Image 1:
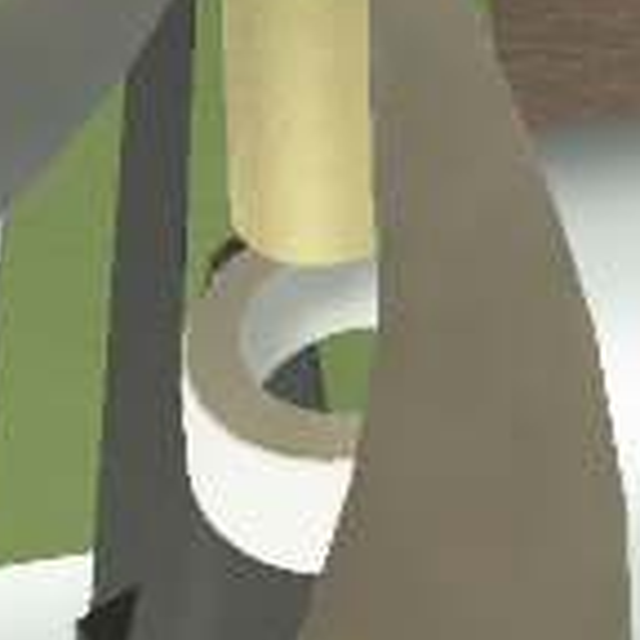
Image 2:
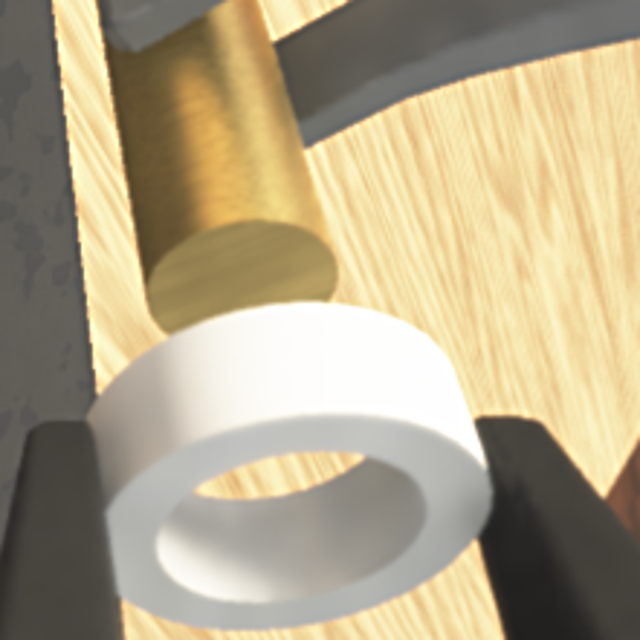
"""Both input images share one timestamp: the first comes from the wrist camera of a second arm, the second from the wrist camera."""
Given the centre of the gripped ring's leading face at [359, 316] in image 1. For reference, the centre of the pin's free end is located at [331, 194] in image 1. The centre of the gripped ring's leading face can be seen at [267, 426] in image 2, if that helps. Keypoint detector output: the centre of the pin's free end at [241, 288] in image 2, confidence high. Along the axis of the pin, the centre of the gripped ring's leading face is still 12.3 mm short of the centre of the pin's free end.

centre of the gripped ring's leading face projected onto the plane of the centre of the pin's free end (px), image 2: [239, 306]
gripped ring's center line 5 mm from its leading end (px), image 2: [279, 480]
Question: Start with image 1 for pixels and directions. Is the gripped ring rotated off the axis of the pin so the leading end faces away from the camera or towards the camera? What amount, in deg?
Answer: 0 degrees
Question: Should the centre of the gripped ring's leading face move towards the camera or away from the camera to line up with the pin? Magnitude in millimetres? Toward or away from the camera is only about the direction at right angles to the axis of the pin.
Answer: towards, 1 mm
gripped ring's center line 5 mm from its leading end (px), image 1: [361, 367]
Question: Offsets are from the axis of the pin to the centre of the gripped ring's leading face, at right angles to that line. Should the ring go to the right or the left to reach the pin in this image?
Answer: The left
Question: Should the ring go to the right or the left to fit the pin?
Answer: It should go to the left.
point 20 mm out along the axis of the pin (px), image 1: [337, 406]
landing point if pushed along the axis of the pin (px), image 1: [356, 184]
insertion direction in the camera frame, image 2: [-0.06, -0.74, 0.67]
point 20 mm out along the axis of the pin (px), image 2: [289, 493]
